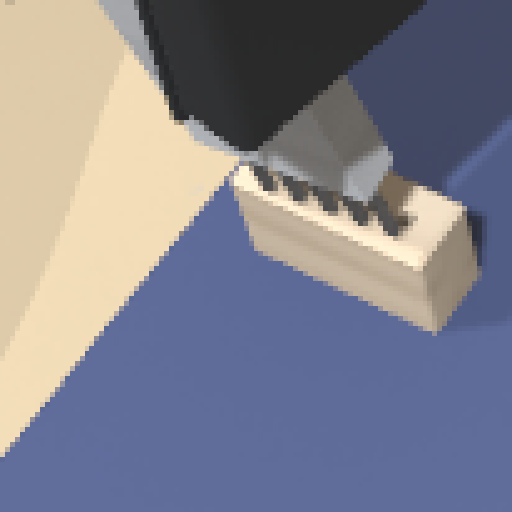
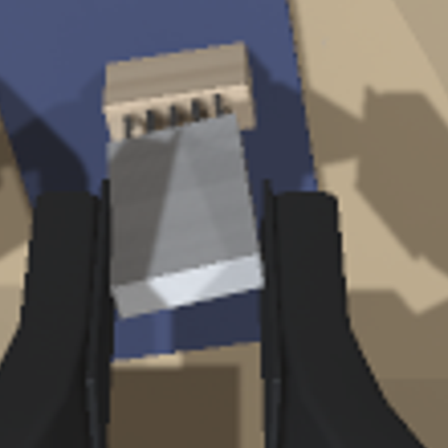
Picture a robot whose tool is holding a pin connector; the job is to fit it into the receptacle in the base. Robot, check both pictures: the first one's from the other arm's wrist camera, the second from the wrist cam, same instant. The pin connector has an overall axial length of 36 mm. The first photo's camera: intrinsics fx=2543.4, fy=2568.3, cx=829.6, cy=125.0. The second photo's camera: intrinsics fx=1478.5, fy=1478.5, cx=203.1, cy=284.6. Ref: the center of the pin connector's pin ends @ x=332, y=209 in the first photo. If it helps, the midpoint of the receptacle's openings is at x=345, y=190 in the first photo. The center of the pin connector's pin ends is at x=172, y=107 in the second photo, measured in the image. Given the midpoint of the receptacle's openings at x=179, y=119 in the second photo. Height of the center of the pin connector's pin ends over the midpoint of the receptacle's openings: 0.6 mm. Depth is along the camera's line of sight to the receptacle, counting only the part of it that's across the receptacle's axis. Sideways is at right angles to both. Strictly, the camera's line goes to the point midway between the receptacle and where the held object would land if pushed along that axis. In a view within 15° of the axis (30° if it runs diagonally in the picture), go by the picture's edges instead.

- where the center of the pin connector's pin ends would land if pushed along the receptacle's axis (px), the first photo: x=333, y=214
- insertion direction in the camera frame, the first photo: [0.02, 0.59, 0.81]

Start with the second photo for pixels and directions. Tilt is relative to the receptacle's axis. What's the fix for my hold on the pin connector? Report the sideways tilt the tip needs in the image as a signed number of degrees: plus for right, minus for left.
3°

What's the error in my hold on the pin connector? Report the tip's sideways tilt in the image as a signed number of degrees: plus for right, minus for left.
-3°

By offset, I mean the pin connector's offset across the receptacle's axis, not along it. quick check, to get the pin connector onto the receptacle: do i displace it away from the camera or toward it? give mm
away from the camera, 2 mm

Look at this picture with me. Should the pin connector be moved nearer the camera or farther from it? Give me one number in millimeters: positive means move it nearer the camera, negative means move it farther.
-2 mm
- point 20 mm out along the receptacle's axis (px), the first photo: x=290, y=7

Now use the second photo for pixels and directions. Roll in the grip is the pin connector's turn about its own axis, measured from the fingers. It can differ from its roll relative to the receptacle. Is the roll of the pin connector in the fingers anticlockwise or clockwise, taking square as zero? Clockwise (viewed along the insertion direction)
anticlockwise
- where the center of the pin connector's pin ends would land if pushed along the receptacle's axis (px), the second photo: x=172, y=104
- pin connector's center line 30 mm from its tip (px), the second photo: x=186, y=254
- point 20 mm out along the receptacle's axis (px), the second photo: x=179, y=235

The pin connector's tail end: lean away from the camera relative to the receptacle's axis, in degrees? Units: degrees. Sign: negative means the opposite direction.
-9

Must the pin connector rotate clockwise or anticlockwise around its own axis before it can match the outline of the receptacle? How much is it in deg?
clockwise, 3°
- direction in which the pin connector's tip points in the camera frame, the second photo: [-0.06, -0.55, 0.83]
